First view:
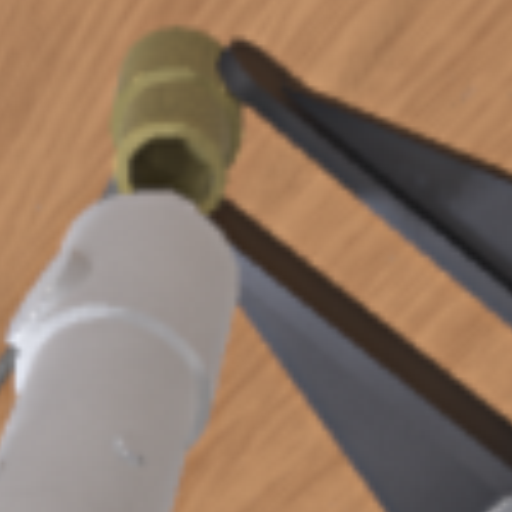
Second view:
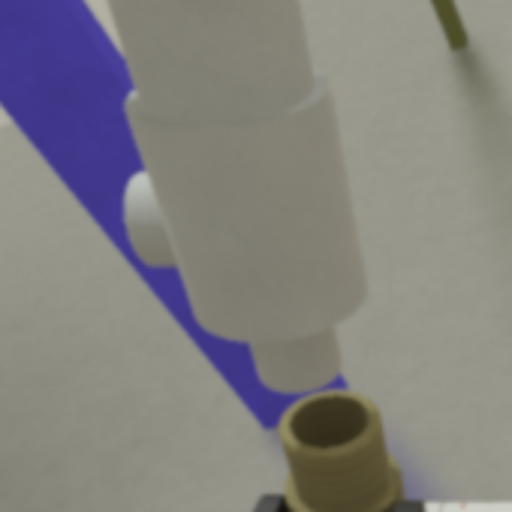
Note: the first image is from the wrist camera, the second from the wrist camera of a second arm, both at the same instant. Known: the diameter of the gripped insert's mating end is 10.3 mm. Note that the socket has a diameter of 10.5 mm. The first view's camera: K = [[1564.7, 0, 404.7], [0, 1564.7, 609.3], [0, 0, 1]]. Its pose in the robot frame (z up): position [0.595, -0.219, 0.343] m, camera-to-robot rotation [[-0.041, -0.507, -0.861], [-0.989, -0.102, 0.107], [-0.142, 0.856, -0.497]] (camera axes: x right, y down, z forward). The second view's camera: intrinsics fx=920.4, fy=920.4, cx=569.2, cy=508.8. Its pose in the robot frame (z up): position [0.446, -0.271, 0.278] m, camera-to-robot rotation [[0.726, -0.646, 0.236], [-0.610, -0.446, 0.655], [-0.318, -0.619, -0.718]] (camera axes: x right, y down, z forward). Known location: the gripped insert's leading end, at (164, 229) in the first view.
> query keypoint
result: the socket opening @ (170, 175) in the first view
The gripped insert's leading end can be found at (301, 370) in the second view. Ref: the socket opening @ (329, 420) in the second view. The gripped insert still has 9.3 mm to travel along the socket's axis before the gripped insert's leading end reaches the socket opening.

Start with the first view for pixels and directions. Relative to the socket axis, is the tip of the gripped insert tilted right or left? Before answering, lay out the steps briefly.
Tip at (164, 229)
50 mm back along its center line: (82, 491)
If it were straight, that would be at (129, 499)
The difference has a component of 48.1 px left
At about 10.87 px/mm, that's 48.1 / 10.87 = 4.4 mm
Its rear end leans asin(4.4 / 50) = 5° that way, so its tip points right
So: Right

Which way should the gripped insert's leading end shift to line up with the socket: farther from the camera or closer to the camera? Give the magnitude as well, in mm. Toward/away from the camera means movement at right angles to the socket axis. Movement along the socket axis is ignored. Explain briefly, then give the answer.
The first view: tip at (164, 229), socket at (170, 175)
The second view: tip at (301, 370), socket at (329, 420)
Let g be the gap along the axis, d the offset away from the first view's camera, and s the offset to the right in the first view
s ≈ 0.1 mm
In the first view it looks 6.1 mm out along the axis: 0.47 g + 0.88 d = 6.1
In the second view it looks 6.8 mm out along the axis: 0.76 g - 0.08 d - 0.65 s = 6.8
Solving: g = 9.2 mm, d = 2.0 mm
So: 2.0 mm closer
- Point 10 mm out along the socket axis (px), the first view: (165, 217)
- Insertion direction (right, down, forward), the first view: [-0.05, -0.69, 0.73]
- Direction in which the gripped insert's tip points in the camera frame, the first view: [0.04, -0.67, 0.74]
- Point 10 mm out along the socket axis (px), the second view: (315, 361)
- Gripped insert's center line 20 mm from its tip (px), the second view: (262, 219)
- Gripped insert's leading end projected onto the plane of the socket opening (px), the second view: (315, 425)
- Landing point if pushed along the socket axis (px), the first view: (169, 190)
